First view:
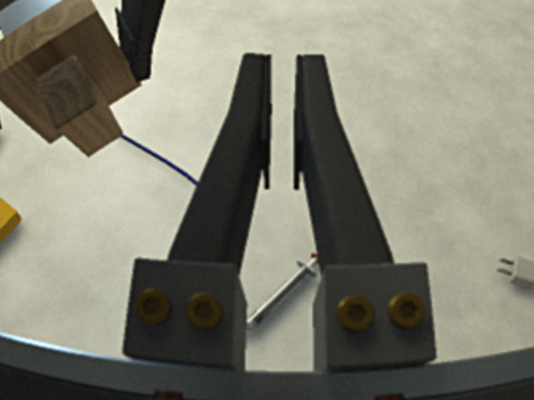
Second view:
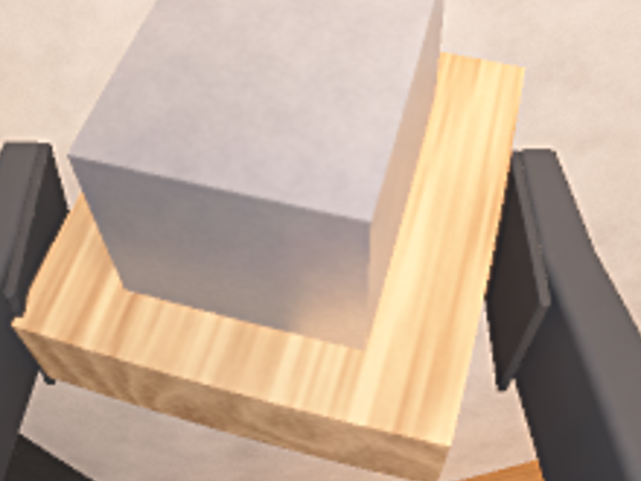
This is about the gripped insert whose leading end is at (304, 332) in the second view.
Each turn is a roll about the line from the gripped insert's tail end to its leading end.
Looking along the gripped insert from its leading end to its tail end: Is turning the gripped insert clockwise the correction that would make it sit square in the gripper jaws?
Yes

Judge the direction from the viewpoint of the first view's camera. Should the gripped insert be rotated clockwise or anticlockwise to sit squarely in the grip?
Clockwise

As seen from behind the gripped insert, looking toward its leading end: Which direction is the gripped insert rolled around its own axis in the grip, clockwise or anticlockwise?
Clockwise

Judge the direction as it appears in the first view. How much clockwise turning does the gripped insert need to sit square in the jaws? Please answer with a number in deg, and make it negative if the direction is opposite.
17

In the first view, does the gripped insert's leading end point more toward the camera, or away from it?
Toward
